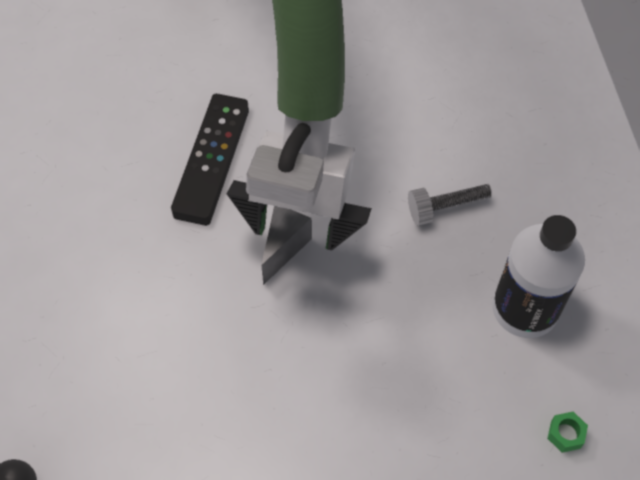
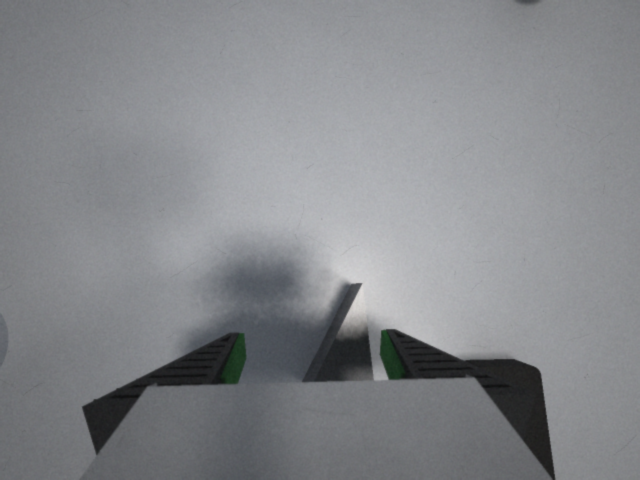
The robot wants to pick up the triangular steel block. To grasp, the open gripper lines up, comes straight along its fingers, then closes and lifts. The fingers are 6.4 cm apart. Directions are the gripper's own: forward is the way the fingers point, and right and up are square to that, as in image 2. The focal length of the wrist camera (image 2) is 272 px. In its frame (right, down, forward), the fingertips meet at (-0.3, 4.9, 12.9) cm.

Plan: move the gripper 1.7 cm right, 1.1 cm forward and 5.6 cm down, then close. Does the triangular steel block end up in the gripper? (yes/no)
no

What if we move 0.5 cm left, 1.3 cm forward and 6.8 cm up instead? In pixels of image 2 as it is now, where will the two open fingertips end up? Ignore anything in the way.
(229, 198) and (371, 197)
